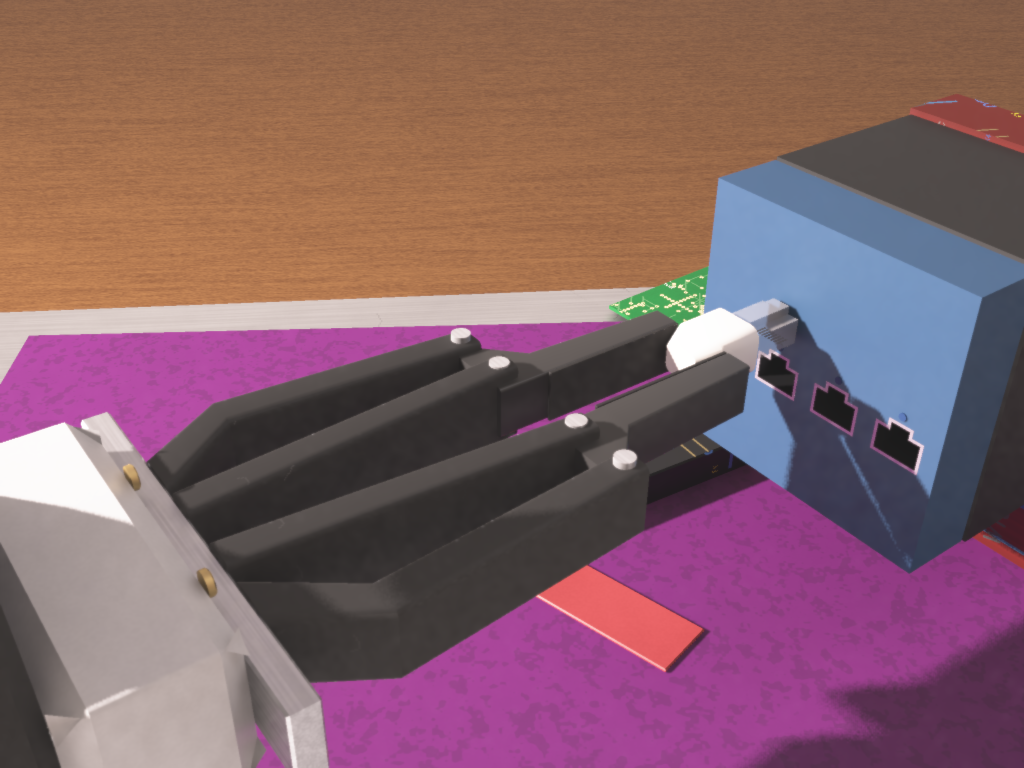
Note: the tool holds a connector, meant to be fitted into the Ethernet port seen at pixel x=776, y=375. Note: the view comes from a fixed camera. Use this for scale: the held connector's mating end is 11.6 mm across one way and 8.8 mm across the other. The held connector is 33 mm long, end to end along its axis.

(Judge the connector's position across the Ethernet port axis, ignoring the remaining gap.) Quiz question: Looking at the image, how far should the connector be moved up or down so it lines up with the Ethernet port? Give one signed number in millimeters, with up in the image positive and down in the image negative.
-12.1 mm
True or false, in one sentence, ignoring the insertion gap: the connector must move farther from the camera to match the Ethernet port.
True, it must move farther from the camera.
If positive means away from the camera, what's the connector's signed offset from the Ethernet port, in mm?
-10.5 mm
